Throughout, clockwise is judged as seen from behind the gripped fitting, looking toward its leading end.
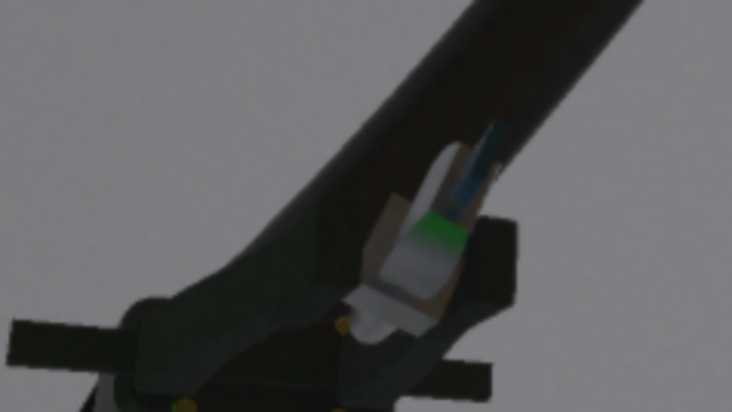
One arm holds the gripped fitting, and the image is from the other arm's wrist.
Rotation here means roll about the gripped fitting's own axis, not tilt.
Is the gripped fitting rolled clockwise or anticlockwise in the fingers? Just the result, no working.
Anticlockwise
